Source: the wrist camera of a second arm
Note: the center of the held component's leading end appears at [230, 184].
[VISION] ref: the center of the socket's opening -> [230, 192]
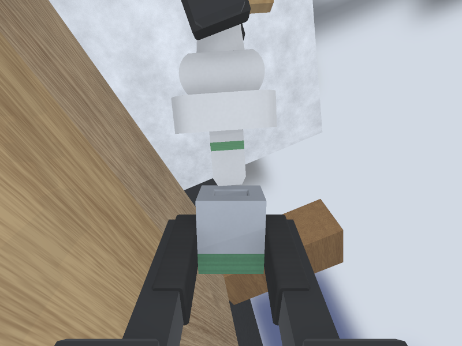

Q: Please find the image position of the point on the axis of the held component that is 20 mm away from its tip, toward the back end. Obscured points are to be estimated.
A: [225, 123]

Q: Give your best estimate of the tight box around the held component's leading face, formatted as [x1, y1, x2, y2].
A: [218, 182, 242, 186]

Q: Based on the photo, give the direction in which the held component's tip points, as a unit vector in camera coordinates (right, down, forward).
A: [0.07, 0.98, 0.19]

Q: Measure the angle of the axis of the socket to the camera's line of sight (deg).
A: 71°

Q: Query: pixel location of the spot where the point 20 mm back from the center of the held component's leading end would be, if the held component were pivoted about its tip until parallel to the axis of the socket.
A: [230, 123]

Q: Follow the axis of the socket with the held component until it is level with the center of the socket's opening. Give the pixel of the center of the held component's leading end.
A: [230, 195]

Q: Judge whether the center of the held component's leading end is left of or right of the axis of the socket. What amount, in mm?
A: 0 mm

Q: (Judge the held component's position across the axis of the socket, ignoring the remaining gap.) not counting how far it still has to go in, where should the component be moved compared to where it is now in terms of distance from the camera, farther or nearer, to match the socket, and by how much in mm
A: farther, 3 mm

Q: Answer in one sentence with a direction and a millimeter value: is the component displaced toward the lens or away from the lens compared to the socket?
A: It is displaced 3 mm toward the lens.

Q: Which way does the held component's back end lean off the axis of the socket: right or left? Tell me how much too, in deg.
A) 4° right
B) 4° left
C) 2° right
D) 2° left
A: B

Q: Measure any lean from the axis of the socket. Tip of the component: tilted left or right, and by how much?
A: Right by 4°

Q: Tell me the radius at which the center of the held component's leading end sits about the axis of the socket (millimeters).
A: 3 mm
